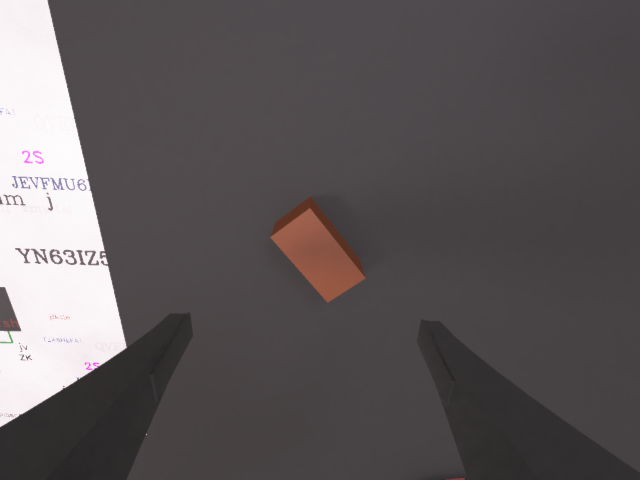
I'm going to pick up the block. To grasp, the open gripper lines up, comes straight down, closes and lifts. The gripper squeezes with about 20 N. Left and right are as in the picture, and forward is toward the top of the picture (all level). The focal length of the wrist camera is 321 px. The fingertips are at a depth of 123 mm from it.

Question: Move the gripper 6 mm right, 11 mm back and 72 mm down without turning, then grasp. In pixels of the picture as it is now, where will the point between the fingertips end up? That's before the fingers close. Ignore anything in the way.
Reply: [319, 267]

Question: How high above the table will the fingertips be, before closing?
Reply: 10 mm

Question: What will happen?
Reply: It's held firmly, and lifts cleanly.
